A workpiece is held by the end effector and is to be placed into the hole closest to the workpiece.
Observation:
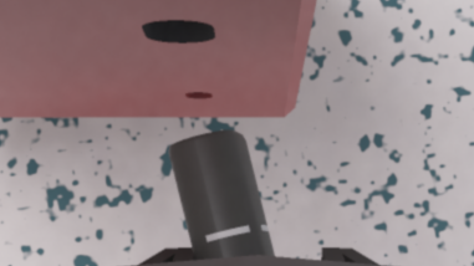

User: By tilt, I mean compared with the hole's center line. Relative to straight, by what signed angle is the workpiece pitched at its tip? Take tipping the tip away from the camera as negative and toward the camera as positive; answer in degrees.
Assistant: -2°
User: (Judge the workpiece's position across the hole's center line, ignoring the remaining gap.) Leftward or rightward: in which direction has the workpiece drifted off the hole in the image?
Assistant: Rightward
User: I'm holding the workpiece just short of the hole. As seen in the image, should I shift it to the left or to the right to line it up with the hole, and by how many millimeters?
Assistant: To the left, 2.8 mm
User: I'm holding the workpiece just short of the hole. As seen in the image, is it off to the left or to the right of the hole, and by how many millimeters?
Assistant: To the right, 2.8 mm
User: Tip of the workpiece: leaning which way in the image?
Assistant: Left
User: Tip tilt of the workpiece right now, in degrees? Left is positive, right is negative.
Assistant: +14°
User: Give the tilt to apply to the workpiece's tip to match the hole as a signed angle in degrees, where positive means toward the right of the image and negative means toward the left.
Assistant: +14°
